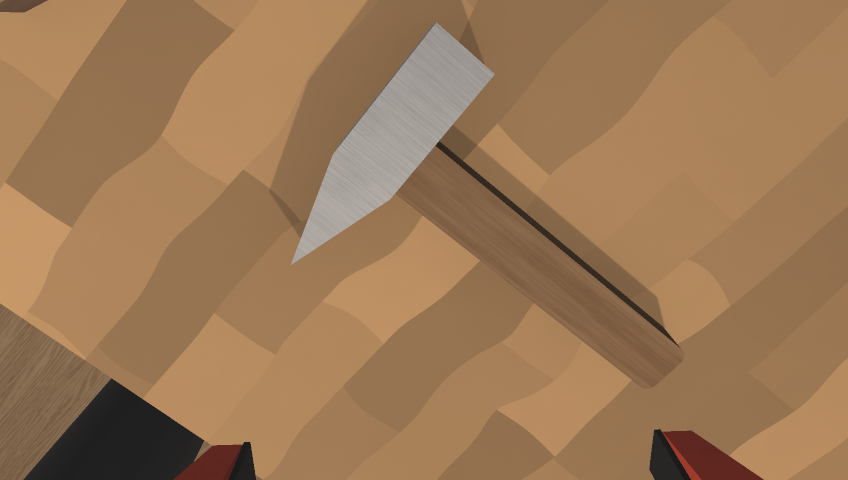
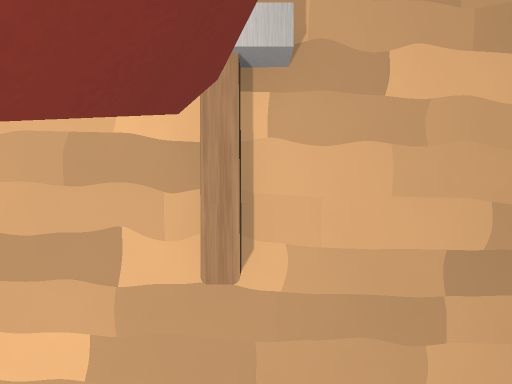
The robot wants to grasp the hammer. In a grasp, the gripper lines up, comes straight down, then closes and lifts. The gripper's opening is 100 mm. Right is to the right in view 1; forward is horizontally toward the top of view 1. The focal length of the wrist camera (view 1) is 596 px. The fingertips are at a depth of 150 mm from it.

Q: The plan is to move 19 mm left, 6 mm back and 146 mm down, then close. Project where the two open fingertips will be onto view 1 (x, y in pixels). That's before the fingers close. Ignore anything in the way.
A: [292, 264] and [498, 258]

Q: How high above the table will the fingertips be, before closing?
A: 9 mm

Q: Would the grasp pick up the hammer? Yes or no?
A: No
